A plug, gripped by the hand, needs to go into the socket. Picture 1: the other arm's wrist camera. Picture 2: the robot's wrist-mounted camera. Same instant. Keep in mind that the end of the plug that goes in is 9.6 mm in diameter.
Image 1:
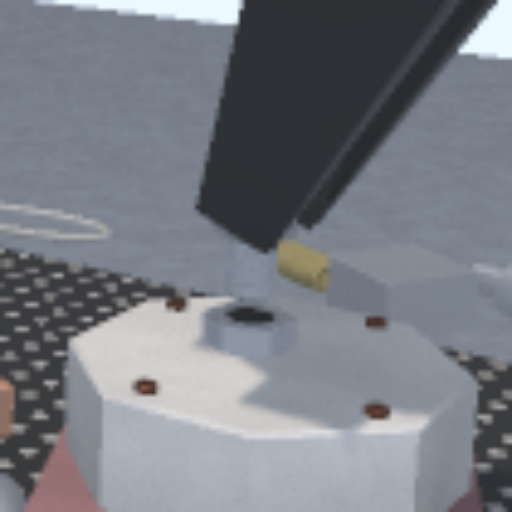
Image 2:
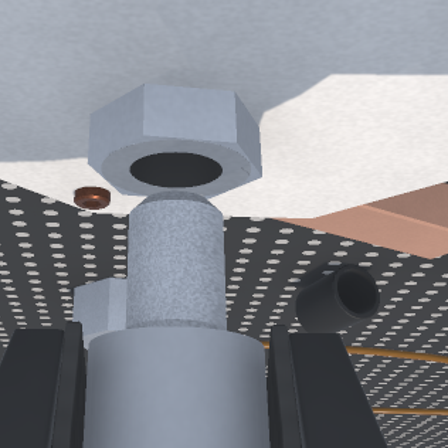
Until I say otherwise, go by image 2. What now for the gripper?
It's lined up and straight, so push it straight in.
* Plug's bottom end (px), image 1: (250, 298)
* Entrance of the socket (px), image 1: (250, 315)
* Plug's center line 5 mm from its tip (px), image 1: (252, 274)
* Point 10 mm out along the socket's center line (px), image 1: (252, 267)
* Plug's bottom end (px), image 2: (176, 203)
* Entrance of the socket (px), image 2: (175, 170)
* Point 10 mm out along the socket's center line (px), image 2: (176, 267)
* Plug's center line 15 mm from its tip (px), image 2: (176, 360)
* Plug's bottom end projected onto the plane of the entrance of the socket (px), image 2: (175, 170)
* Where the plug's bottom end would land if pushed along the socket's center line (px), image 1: (249, 315)
